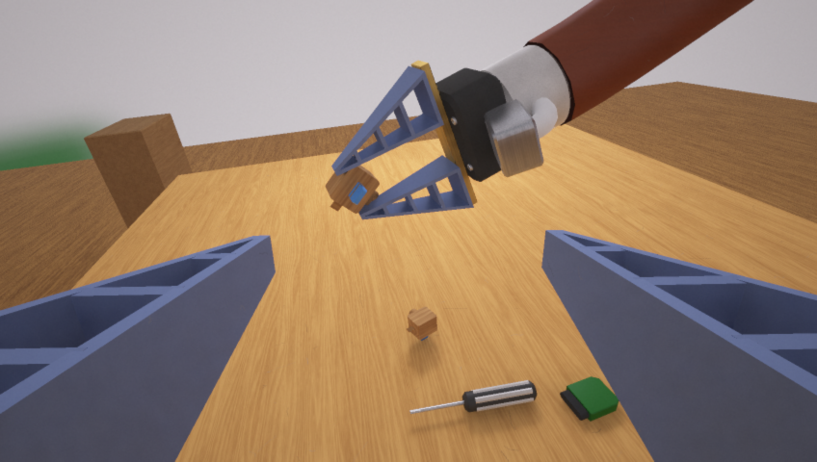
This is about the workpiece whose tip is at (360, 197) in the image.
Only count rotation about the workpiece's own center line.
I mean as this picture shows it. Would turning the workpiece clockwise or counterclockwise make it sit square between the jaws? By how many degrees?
Clockwise, 26°
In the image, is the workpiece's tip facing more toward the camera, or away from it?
Toward
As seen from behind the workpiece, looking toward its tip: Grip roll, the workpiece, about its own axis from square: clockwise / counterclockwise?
Clockwise
